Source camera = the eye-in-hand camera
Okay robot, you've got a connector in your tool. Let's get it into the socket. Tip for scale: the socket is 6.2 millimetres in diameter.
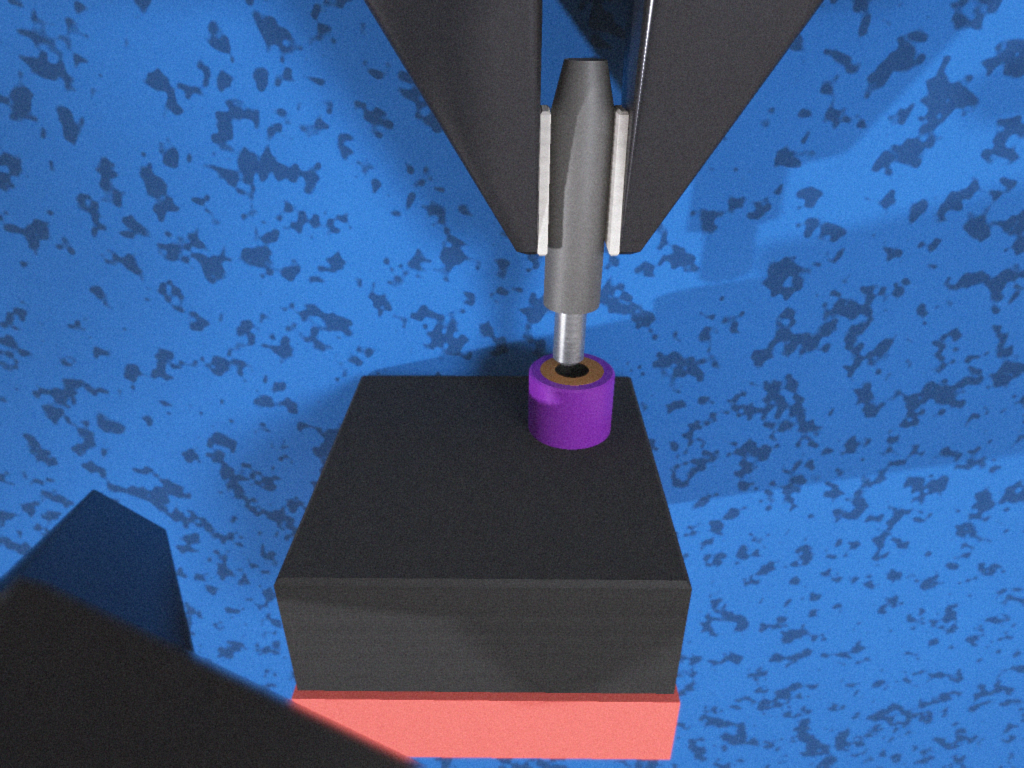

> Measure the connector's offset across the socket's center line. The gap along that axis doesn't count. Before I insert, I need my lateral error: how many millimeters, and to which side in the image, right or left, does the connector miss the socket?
0.8 mm, left
